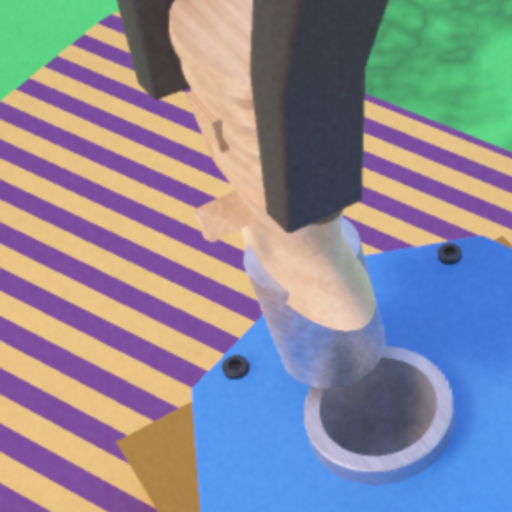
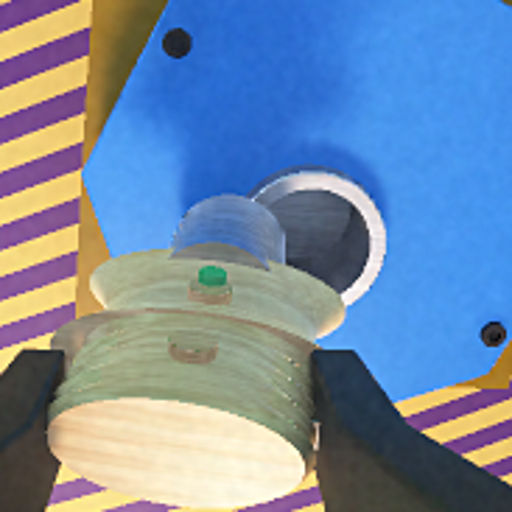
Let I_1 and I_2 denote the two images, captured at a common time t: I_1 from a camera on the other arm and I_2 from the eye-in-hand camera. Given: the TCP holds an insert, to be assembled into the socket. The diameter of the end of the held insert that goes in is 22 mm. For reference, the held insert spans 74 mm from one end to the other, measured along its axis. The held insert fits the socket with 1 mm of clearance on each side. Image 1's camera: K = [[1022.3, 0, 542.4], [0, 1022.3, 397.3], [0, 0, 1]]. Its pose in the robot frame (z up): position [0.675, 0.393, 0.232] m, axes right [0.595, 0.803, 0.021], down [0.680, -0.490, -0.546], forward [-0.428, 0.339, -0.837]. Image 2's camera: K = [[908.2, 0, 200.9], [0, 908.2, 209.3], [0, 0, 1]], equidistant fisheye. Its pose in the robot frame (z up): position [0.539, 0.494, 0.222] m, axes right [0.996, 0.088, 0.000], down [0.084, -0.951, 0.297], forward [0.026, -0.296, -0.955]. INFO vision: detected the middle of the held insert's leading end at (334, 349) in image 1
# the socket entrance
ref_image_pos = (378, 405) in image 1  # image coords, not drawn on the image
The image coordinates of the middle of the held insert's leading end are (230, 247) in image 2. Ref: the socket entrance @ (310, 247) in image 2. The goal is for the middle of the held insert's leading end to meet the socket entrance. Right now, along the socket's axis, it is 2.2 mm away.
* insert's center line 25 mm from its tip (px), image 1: (306, 263)
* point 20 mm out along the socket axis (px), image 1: (366, 348)
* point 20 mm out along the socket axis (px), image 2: (323, 285)
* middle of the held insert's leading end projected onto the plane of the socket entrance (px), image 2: (229, 243)
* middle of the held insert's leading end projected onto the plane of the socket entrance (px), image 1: (336, 355)
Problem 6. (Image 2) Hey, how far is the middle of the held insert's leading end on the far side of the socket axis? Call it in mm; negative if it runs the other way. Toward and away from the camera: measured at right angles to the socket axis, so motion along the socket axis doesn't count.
-4.3
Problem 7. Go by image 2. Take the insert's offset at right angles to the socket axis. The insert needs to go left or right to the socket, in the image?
Right
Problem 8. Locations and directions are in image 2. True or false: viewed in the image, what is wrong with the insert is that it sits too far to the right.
False
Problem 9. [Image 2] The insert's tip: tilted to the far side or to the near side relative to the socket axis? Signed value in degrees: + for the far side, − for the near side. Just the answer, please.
2
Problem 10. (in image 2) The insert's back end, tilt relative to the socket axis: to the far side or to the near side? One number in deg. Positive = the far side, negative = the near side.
-2
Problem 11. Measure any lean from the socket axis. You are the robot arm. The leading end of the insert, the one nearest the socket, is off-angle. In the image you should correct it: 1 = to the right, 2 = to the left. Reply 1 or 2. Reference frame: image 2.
2
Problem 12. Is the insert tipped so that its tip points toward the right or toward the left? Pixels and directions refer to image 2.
Its tip points toward the right.
